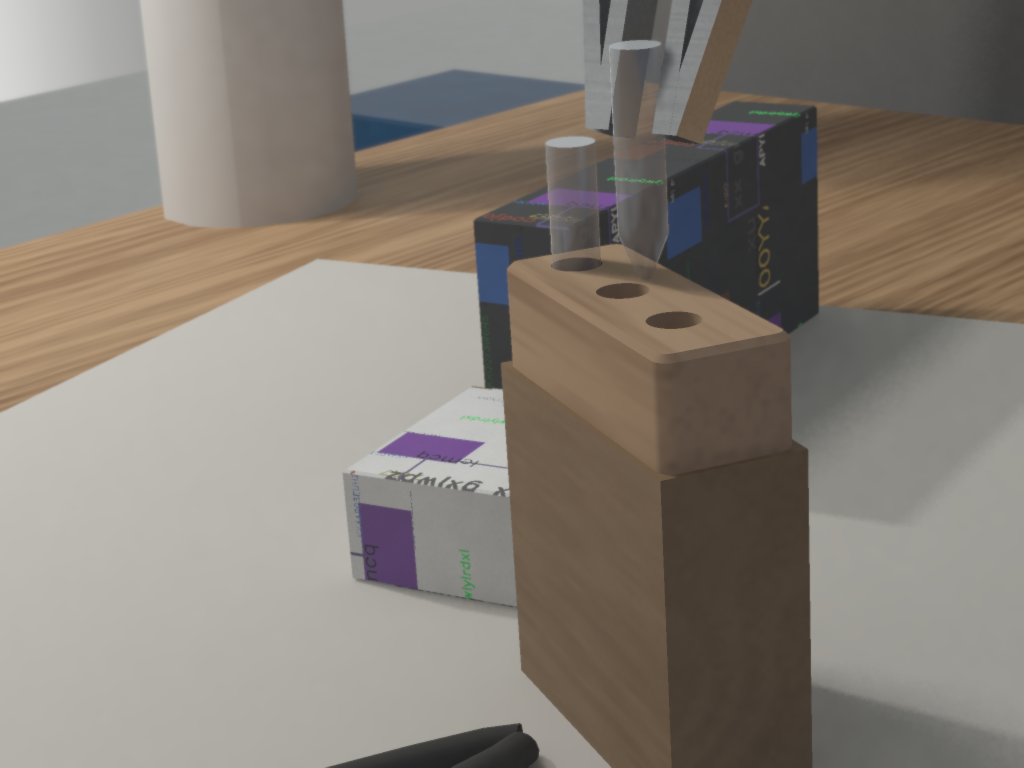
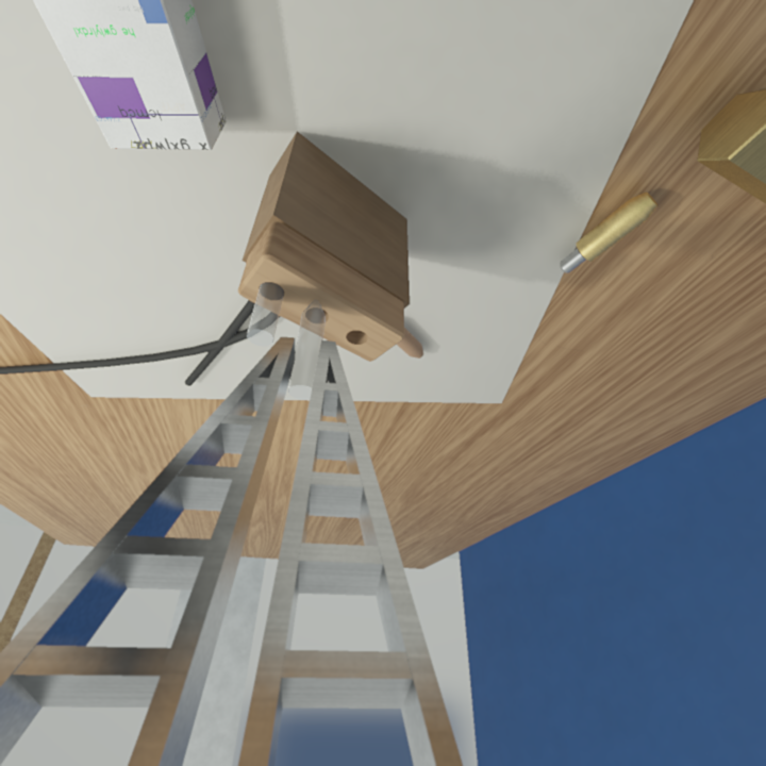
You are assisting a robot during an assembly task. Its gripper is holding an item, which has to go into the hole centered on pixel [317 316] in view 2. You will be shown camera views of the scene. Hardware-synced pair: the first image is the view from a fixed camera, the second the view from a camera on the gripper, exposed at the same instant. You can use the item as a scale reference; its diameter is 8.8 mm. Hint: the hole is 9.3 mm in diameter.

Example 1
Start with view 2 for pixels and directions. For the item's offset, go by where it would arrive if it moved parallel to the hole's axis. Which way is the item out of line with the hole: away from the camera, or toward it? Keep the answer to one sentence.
It is out of line toward the camera.
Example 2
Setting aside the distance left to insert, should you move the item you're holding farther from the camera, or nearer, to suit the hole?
Farther
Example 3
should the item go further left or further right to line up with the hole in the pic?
further right
